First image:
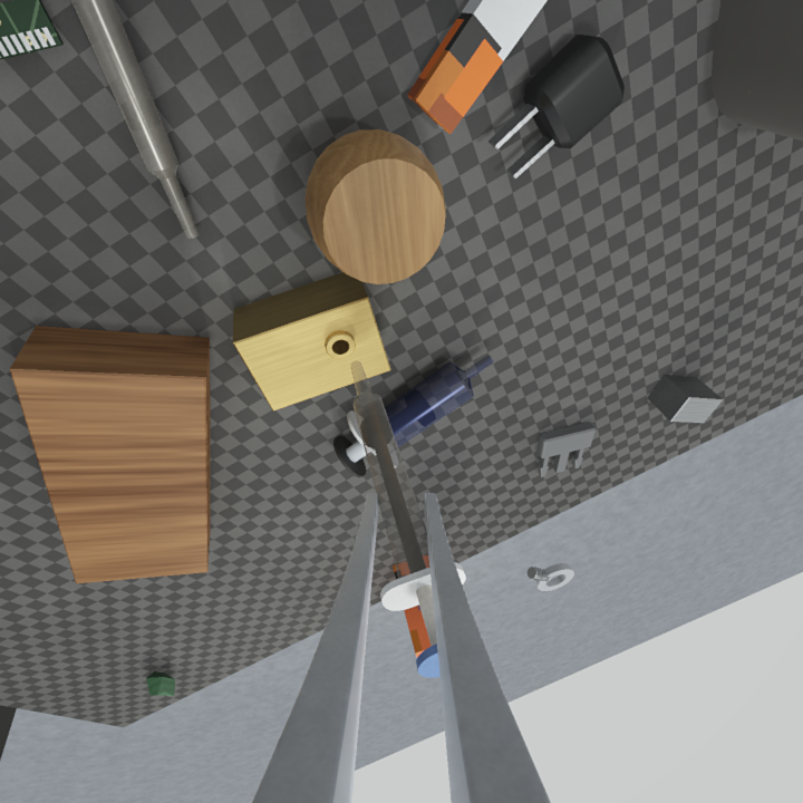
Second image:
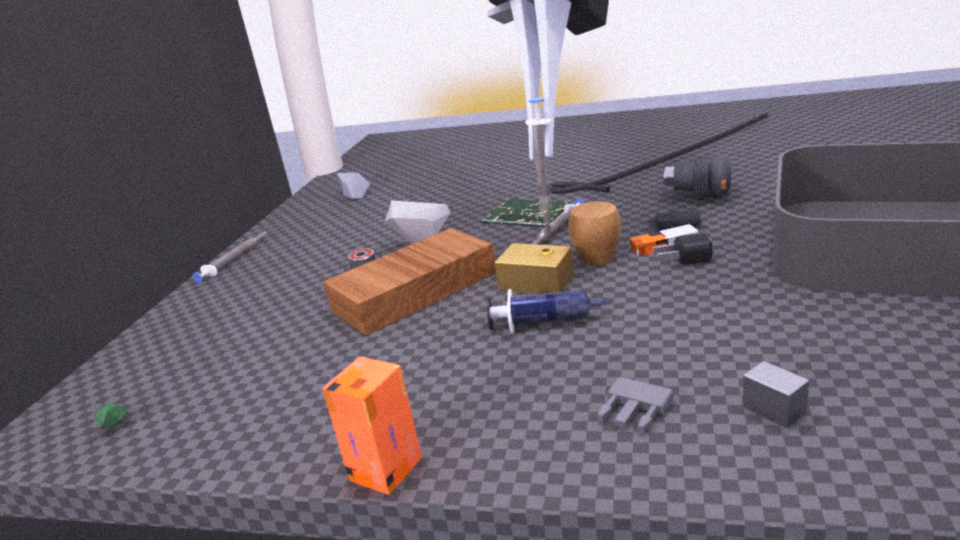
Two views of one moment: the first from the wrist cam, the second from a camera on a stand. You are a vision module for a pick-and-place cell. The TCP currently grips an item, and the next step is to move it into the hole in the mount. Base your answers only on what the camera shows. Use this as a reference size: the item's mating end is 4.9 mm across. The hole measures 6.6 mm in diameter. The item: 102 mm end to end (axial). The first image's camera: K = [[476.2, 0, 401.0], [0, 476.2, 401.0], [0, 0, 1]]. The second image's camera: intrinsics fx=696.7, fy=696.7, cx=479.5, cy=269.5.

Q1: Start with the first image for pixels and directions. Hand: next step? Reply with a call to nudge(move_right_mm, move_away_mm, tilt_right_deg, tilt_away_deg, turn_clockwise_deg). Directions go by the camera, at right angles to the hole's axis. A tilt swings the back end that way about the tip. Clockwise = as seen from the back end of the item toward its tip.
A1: nudge(-3.4, -0.3, 0, 3, 0)
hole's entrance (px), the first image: (340, 347)
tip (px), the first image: (356, 365)
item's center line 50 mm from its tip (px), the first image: (386, 466)
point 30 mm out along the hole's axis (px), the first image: (354, 398)
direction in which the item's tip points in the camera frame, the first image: [-0.24, -0.60, 0.77]
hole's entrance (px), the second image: (545, 250)
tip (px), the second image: (548, 235)
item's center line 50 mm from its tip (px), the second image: (542, 171)
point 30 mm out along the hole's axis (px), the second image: (541, 213)
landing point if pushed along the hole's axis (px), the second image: (549, 250)
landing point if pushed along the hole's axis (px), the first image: (349, 345)
